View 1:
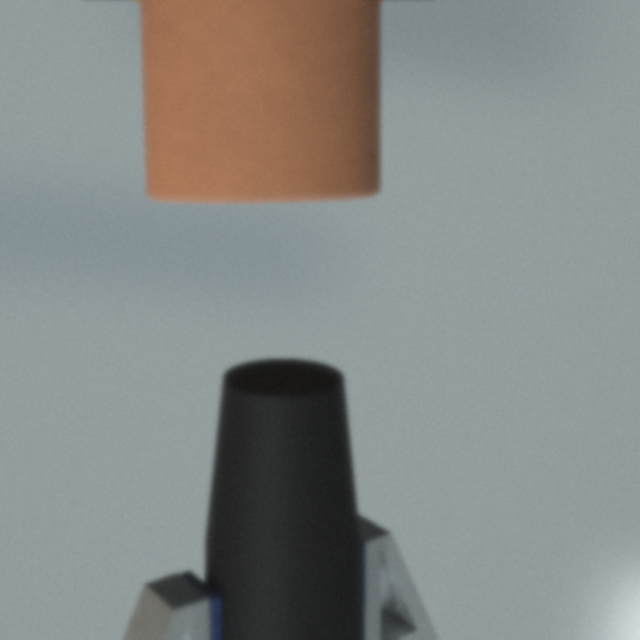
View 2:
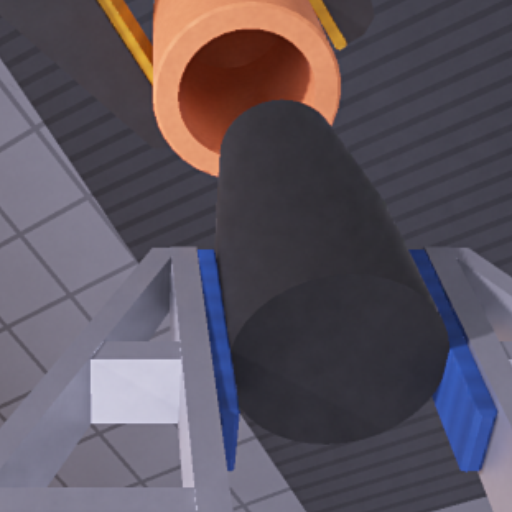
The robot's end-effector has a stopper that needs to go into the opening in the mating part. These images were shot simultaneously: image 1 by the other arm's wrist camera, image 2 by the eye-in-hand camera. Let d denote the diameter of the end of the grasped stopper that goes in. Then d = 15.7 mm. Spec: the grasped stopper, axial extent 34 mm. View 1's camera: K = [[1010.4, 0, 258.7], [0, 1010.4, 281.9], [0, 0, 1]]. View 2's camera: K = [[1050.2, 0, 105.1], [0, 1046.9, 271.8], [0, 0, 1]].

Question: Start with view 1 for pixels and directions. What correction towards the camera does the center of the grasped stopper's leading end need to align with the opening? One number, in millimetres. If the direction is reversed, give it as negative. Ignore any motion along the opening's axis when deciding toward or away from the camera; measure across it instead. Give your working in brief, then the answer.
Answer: View 1: tip at (283, 376), opening at (263, 195)
View 2: tip at (277, 152), opening at (246, 95)
Let g be the gap along the axis, d the offset away from view 1's camera, and s the offset to the right in view 1
s ≈ 1.7 mm
In view 1 it looks 17.5 mm out along the axis: 1.0 g - 0.05 d = 17.5
In view 2 it looks 6.3 mm out along the axis: 0.35 g + 0.88 d - 0.32 s = 6.3
Solving: g = 17.5 mm, d = 0.8 mm
Answer: 0.8
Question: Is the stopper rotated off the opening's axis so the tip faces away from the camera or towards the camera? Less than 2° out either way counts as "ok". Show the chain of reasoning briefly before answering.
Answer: Tip at (283, 376)
20 mm back along its center line: (282, 563)
If it were straight, that would be at (286, 572)
The difference has a component of 7.9 px away from the camera
At about 4.13 px/mm, that's 7.9 / 4.13 = 1.9 mm
Its tail end leans asin(1.9 / 20) = 5° that way, so its tip points towards the camera
Answer: towards
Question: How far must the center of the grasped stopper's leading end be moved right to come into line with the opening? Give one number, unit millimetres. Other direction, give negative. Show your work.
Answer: Tip at (283, 376), opening at (263, 195)
Gap along the axis ≈ 17.6 mm
Pushed straight in, it lands at (281, 195)
Its miss has a component of 17.8 px right
Scale that way ≈ 10.59 px/mm
Offset = 17.8 / 10.59 = 1.7 mm
Answer: -1.7
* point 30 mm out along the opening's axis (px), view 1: (268, 502)
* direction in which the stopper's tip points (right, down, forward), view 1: [0.00, -0.97, -0.23]
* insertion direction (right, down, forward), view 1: [-0.02, -0.99, -0.14]
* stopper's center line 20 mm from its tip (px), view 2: (308, 261)
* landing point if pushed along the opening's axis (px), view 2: (262, 93)
